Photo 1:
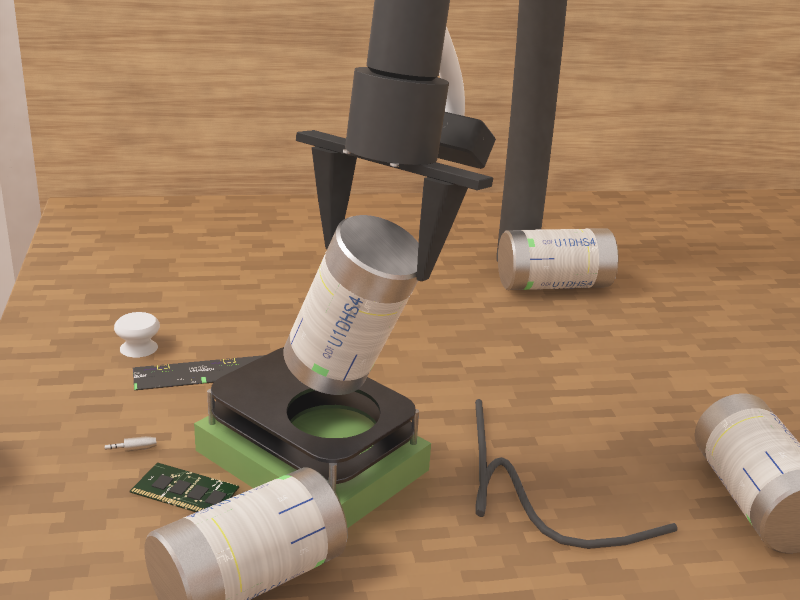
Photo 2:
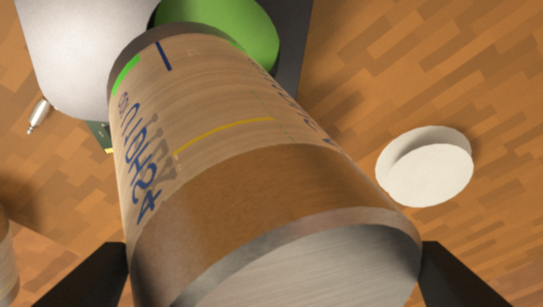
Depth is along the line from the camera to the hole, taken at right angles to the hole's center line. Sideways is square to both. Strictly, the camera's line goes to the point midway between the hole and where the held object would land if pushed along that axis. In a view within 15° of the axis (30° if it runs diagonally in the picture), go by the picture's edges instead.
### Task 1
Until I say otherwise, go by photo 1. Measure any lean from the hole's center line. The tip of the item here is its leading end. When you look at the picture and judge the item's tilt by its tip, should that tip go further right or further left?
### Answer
The tip should go further right.
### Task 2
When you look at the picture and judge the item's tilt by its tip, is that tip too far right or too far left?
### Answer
The tip is too far left.
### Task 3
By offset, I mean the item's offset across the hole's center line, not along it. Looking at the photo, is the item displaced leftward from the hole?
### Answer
Yes
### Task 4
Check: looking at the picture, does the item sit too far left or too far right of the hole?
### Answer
Too far left
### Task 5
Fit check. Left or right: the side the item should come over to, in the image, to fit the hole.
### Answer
Right
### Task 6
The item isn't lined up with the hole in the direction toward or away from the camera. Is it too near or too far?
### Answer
Too far
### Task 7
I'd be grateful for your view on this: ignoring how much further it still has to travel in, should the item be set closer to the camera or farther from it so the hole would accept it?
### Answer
closer
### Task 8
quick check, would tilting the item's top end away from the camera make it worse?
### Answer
no
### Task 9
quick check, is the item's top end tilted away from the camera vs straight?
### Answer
no
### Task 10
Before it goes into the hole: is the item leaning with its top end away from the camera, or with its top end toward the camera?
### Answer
toward
